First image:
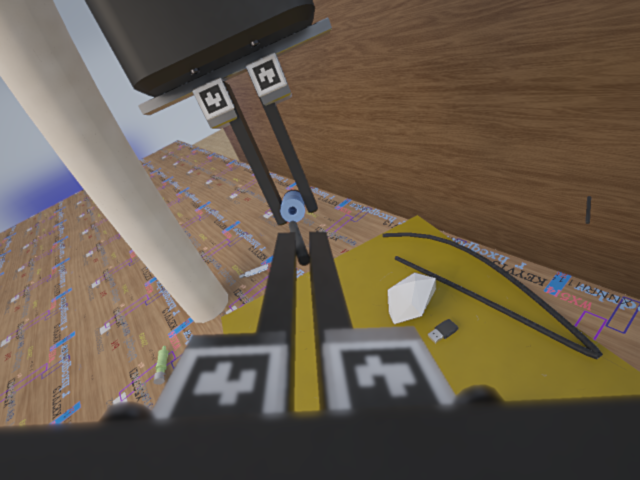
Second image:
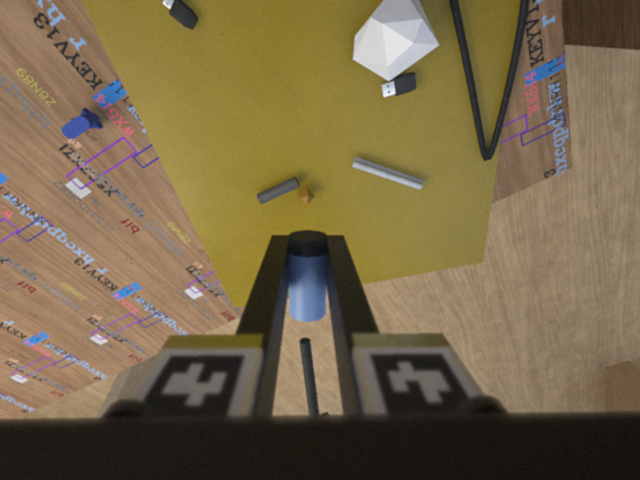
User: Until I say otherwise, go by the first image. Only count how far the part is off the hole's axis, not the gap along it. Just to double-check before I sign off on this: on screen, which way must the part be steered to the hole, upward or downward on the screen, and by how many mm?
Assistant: Upward, 3.9 mm
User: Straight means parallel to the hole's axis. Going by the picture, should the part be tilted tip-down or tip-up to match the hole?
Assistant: tip-up
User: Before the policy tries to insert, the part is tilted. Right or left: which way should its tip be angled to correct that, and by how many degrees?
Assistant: Right, 5.4 degrees
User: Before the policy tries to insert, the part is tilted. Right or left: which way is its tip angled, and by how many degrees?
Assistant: Left, 5.4 degrees
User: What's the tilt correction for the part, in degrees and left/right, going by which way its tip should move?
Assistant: 5.4° right
